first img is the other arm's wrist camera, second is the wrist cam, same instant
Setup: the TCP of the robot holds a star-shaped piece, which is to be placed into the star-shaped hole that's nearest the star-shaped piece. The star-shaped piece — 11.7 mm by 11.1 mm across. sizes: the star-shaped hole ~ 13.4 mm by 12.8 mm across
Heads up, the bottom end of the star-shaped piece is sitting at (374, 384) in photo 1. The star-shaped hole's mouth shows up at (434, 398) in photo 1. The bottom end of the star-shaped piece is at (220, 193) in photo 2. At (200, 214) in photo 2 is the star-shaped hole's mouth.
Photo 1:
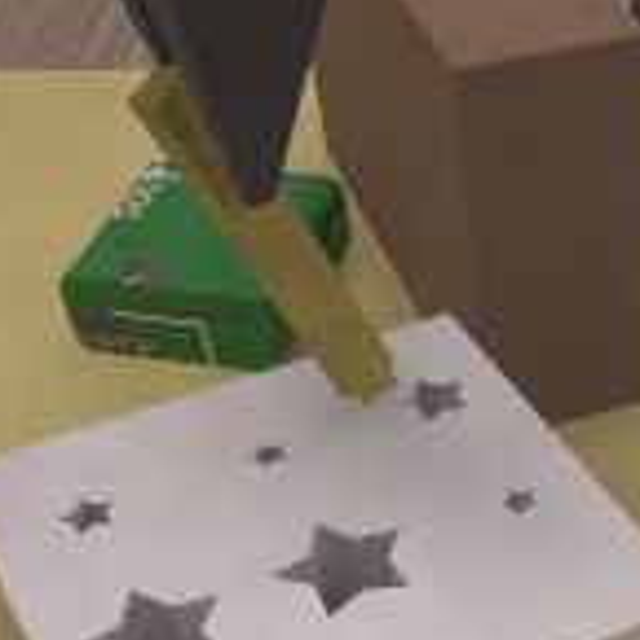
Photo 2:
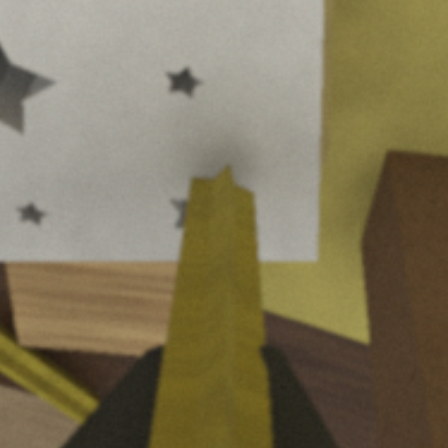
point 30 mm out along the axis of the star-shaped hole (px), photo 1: (413, 247)
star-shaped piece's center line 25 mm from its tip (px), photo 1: (297, 275)
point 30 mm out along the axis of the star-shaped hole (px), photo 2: (177, 359)
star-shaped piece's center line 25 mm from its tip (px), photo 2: (216, 267)
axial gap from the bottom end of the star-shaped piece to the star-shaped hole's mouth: 3.2 mm
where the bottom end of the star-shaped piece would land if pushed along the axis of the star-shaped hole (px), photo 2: (222, 180)
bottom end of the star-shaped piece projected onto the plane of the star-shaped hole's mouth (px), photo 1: (376, 399)
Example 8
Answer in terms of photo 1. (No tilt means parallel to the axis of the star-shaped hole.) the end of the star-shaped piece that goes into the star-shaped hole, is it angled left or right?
right
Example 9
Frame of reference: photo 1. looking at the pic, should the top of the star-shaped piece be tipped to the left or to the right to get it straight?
right
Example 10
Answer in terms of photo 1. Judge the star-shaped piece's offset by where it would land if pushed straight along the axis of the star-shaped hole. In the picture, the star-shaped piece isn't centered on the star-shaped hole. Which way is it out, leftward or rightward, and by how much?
Leftward, 10.1 mm
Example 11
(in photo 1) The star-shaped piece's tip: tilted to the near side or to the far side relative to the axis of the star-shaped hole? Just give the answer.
far side
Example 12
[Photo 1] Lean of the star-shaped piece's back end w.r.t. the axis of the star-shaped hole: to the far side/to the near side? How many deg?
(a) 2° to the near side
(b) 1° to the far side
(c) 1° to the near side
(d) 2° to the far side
a
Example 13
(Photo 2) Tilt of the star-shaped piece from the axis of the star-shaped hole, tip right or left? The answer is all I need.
left
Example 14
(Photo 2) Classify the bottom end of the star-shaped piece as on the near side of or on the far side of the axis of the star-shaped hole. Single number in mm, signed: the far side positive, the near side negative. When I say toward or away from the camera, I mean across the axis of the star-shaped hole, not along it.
-9.7
